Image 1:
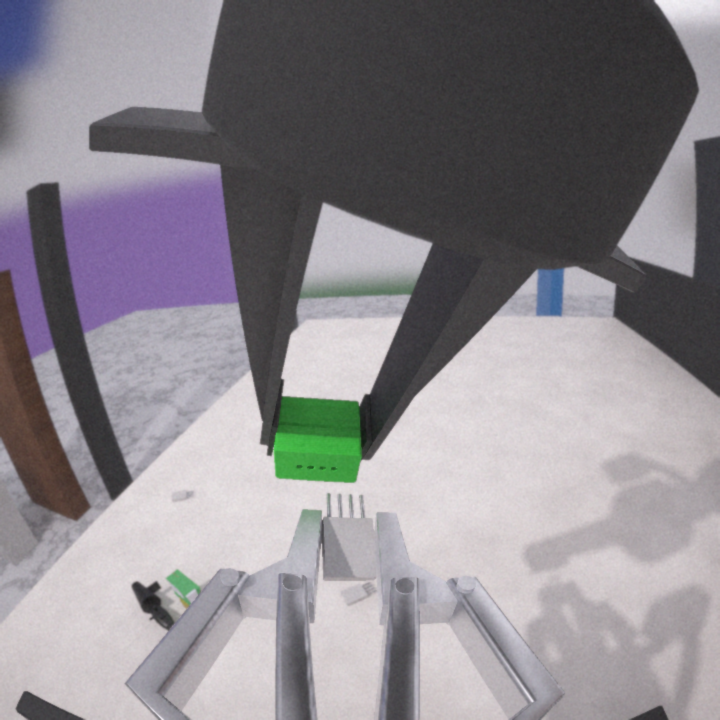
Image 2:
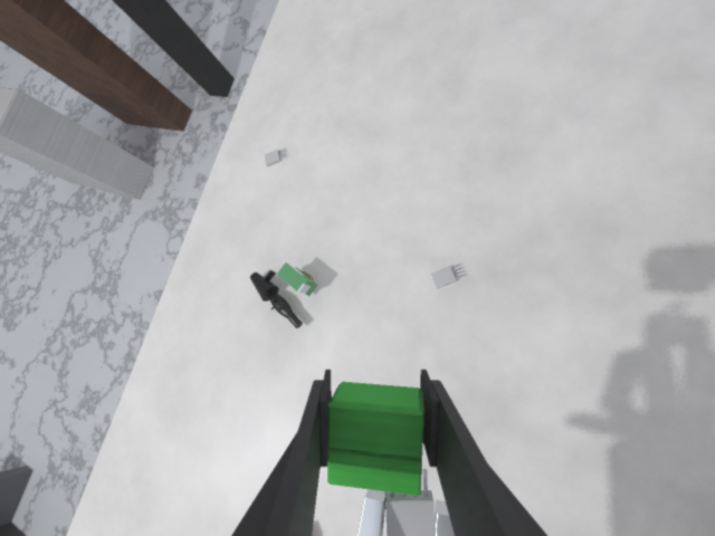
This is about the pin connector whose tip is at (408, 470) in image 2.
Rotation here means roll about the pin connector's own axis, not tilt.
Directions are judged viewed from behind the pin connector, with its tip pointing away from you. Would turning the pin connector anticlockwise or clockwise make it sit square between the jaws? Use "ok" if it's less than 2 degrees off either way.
anticlockwise

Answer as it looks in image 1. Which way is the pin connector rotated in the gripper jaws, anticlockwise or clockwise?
clockwise

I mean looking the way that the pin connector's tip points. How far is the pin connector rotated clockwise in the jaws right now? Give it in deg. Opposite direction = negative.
11

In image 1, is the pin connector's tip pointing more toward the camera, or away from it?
away

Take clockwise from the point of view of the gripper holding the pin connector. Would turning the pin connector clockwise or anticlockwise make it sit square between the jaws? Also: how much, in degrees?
11 degrees anticlockwise
